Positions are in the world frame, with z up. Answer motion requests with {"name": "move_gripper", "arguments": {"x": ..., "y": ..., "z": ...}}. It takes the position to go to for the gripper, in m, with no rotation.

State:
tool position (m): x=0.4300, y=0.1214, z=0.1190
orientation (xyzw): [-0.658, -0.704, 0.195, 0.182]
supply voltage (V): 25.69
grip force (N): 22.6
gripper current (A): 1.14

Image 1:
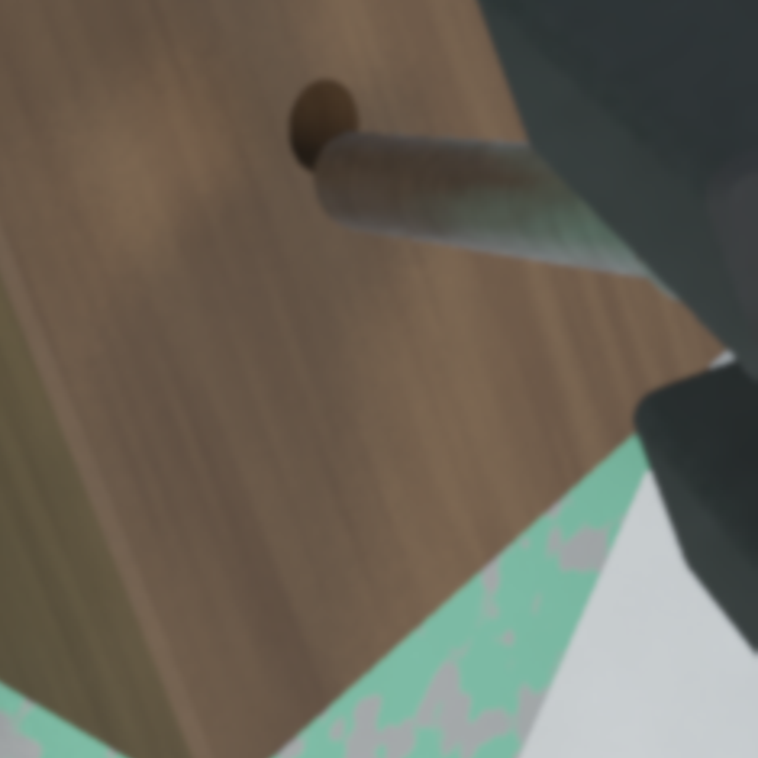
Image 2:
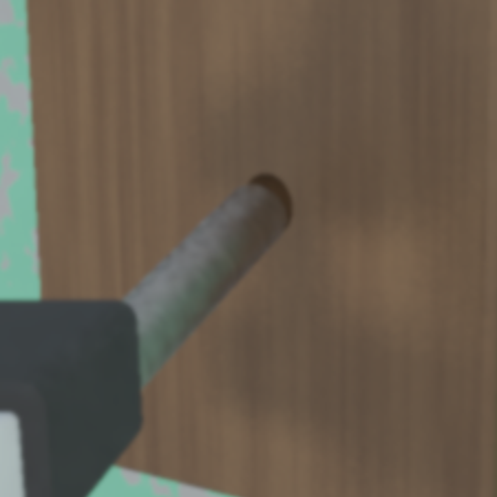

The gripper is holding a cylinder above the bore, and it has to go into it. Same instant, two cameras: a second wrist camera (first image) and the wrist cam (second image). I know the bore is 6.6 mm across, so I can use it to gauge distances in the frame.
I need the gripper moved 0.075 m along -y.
{"name": "move_gripper", "arguments": {"x": 0.4300, "y": 0.0464, "z": 0.1190}}
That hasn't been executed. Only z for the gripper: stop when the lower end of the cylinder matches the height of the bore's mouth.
{"name": "move_gripper", "arguments": {"x": 0.4300, "y": 0.1214, "z": 0.1120}}
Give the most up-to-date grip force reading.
22.6 N
